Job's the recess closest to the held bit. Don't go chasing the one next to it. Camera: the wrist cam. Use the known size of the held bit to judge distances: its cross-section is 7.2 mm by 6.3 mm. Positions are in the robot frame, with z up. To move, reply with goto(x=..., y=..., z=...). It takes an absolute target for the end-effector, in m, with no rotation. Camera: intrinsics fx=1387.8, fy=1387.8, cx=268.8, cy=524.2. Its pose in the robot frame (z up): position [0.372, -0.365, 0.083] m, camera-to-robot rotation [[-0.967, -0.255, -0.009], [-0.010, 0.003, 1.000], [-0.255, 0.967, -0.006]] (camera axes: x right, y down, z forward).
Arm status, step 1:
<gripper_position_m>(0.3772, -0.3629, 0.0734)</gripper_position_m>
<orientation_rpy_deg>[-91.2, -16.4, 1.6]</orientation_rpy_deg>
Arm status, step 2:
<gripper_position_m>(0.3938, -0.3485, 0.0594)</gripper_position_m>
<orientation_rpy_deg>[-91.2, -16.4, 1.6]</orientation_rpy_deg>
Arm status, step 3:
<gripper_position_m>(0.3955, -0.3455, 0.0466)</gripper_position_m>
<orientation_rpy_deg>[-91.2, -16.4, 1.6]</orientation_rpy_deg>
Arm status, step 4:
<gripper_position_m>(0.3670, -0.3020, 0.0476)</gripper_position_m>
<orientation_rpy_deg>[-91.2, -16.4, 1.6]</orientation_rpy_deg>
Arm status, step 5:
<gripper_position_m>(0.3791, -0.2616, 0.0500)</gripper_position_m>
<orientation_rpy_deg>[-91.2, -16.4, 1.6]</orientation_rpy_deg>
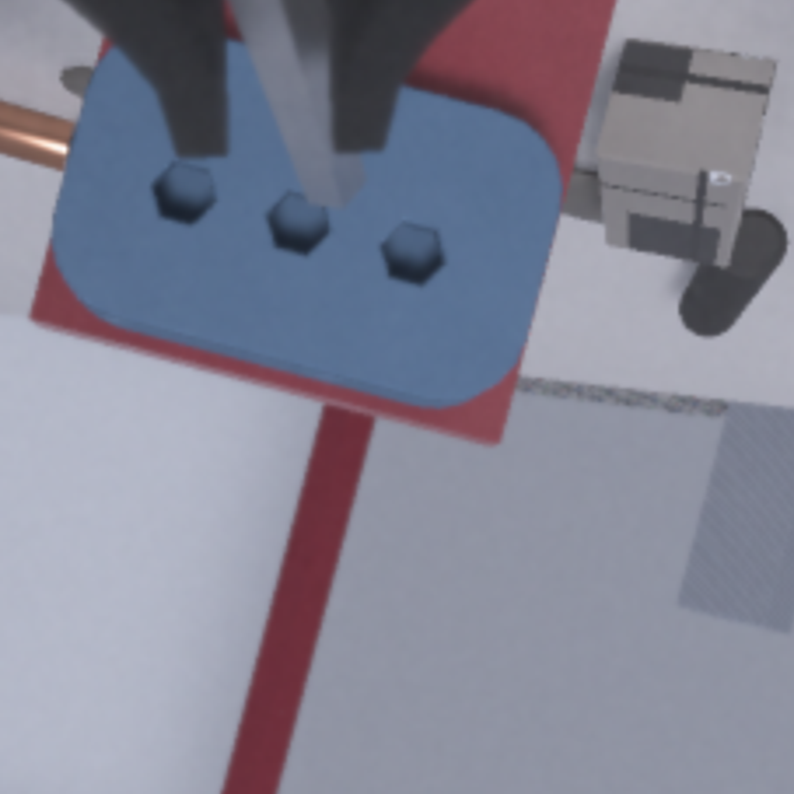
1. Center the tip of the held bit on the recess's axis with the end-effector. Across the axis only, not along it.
goto(x=0.3819, y=-0.2616, z=0.0498)

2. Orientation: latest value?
[-91.2, -16.4, 1.6]

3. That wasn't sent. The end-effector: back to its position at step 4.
goto(x=0.3670, y=-0.3020, z=0.0476)
